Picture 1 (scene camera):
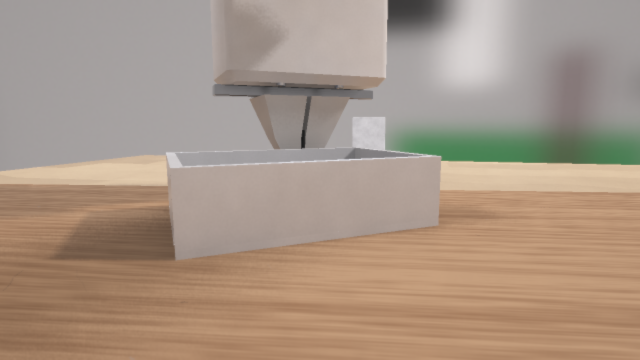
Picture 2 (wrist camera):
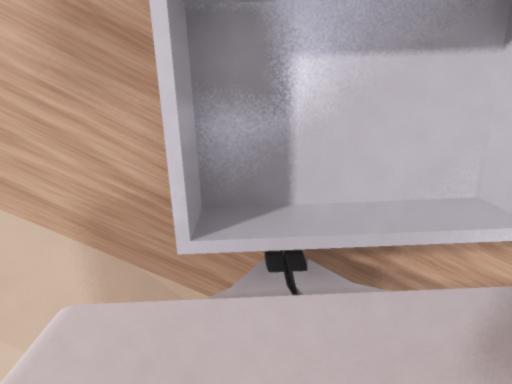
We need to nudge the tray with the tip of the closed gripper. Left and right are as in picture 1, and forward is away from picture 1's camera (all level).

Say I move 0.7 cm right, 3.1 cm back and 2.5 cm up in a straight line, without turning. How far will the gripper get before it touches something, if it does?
About 1.0 cm
